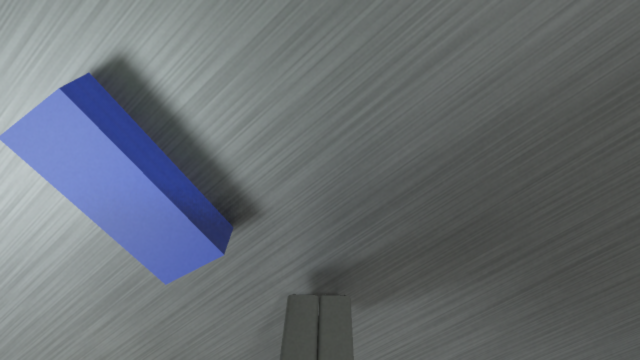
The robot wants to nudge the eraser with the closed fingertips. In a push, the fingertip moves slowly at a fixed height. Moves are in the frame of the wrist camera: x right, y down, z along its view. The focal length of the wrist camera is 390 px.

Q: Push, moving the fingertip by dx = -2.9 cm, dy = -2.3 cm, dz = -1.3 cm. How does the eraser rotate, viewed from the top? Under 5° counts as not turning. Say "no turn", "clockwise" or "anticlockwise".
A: no turn

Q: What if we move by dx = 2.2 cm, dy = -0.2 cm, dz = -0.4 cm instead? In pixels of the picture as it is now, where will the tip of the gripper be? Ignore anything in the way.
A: [395, 305]

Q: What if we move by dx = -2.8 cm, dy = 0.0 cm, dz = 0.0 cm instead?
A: [223, 308]
